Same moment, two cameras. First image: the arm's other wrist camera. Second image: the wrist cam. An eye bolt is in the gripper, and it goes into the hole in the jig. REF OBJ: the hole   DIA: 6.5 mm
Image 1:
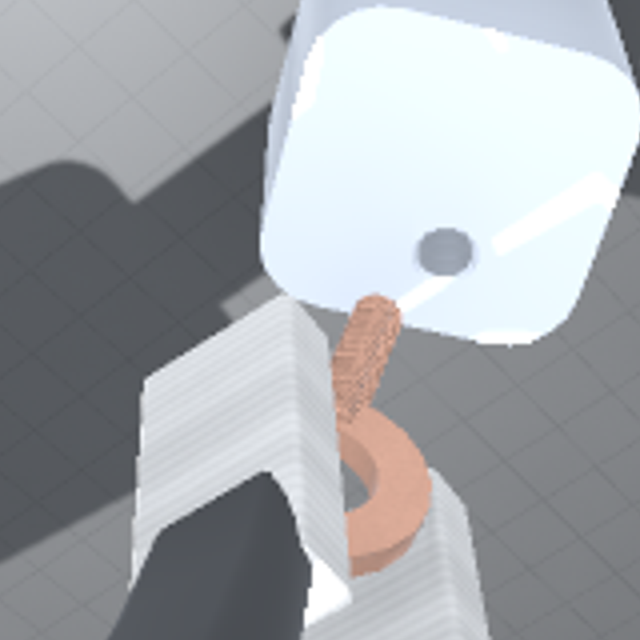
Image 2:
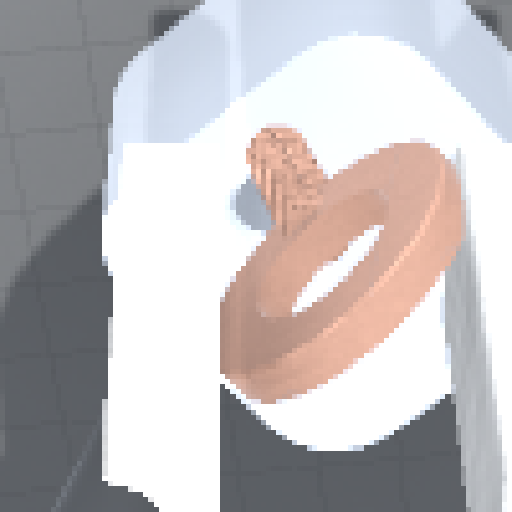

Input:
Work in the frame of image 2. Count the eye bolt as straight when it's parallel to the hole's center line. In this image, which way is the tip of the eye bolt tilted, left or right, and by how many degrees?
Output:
Left, 8 degrees
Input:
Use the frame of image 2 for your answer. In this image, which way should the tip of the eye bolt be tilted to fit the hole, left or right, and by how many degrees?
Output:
Right, 8 degrees
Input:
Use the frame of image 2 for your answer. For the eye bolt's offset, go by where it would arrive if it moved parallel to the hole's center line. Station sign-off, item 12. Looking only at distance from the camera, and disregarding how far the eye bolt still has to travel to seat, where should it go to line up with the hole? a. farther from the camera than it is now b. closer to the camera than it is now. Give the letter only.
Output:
a
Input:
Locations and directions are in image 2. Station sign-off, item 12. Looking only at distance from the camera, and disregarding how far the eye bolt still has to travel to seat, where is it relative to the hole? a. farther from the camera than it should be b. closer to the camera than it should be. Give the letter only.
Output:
b
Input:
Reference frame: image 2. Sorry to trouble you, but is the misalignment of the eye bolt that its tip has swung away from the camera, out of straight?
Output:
Yes
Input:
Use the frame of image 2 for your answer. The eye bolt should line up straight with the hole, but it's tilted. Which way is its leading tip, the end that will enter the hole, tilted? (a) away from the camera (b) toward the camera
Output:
a
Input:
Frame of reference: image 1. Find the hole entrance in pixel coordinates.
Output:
[445, 256]
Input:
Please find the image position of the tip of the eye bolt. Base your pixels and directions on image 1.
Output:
[378, 314]
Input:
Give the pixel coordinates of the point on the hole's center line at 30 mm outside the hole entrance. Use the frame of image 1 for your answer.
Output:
[459, 410]
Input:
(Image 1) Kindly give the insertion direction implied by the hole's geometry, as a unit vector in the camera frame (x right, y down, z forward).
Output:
[0.06, -0.58, 0.81]
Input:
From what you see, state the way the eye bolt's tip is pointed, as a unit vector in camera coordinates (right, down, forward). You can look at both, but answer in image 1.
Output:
[0.30, -0.57, 0.77]
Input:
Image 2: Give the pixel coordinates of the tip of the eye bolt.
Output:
[276, 153]
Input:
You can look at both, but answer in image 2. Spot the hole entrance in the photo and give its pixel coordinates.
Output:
[267, 207]
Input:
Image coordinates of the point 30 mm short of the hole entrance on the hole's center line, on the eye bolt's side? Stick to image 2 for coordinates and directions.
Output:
[273, 387]
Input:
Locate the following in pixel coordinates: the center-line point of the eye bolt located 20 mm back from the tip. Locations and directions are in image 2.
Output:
[313, 224]
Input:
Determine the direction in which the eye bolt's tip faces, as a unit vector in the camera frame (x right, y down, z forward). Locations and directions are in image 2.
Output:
[-0.13, -0.29, 0.95]
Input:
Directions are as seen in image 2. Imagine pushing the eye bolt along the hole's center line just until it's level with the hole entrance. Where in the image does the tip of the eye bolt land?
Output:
[275, 124]
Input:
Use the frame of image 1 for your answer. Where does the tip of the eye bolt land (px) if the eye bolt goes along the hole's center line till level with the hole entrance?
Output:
[377, 288]
